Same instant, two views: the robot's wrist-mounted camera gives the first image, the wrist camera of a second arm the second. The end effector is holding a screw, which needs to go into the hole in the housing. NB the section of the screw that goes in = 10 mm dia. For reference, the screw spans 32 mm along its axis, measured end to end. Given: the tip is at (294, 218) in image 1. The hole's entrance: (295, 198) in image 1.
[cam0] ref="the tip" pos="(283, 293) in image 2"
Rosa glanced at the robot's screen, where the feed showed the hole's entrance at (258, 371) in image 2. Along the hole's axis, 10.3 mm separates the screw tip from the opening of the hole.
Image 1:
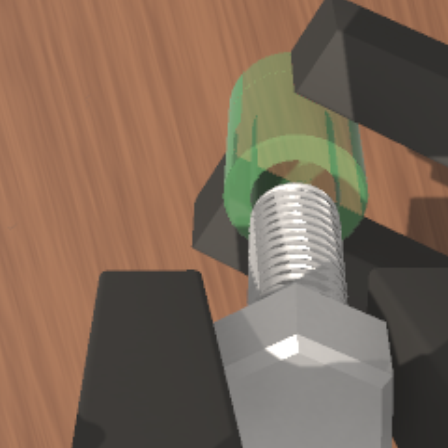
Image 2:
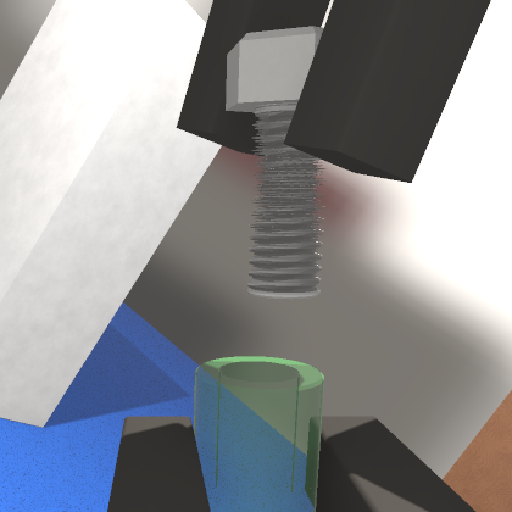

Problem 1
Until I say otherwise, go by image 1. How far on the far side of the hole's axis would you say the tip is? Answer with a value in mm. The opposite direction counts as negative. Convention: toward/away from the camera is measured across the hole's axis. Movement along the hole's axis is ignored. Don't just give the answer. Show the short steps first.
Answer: Image 1: tip at (294, 218), hole at (295, 198)
Image 2: tip at (283, 293), hole at (258, 371)
Let g be the gap along the axis, d the offset away from image 1's camera, and s the offset to the right in image 1
s ≈ -0.1 mm
In image 1 it looks 2.2 mm out along the axis: 0.54 g + 0.84 d = 2.2
In image 2 it looks 10.7 mm out along the axis: 0.97 g - 0.18 d - 0.19 s = 10.7
Solving: g = 10.3 mm, d = -4.0 mm
So: -4.0
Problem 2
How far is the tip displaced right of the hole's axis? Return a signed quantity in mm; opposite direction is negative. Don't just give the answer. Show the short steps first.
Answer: Tip at (294, 218), hole at (295, 198)
Gap along the axis ≈ 10.3 mm
Pushed straight in, it lands at (293, 170)
Its miss has a component of 1.1 px left
Scale that way ≈ 8.4 px/mm
Offset = 1.1 / 8.4 = 0.1 mm
So: -0.1
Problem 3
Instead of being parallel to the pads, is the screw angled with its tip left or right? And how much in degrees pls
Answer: 8 deg right
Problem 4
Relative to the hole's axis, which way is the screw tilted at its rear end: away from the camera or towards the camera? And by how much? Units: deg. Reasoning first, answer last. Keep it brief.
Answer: Tip at (294, 218)
30 mm back along its center line: (299, 405)
If it were straight, that would be at (302, 405)
The difference has a component of 0.3 px towards the camera
At about 8.5 px/mm, that's 0.3 / 8.5 = 0.0 mm
Its rear end leans asin(0.0 / 30) = 0° that way
So: 0 deg
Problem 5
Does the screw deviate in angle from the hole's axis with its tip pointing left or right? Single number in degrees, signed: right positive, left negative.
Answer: 0
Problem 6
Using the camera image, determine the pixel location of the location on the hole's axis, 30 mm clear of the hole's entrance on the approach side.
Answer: (301, 362)
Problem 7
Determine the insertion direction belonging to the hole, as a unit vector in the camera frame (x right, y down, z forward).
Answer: [0.12, -0.51, 0.85]
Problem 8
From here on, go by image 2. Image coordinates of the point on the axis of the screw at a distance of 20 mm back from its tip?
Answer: (290, 140)
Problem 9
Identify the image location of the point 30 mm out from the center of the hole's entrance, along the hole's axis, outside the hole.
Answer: (268, 142)
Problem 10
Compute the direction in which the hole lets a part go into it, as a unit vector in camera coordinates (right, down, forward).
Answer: [0.00, 0.97, 0.24]
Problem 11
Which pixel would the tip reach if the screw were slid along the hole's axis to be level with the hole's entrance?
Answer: (279, 366)
